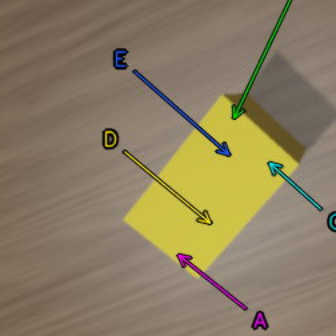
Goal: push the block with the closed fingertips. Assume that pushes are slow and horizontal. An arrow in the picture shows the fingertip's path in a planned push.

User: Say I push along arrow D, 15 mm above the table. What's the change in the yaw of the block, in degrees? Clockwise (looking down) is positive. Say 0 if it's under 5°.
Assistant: -47
